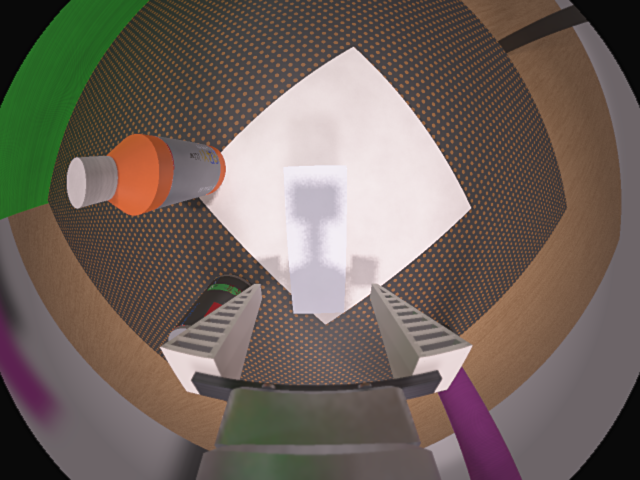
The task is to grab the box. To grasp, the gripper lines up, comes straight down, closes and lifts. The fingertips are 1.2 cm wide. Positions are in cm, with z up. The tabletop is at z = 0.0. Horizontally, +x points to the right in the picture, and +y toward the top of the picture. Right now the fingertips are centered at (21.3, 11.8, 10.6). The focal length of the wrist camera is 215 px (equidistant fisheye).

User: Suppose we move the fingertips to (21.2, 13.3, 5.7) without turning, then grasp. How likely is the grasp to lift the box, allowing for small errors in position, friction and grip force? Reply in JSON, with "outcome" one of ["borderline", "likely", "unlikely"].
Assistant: {"outcome": "borderline"}

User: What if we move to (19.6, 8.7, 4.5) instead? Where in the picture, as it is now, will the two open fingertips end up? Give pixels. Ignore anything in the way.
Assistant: (262, 285) and (338, 286)

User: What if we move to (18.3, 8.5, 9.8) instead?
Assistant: (234, 318) and (327, 321)
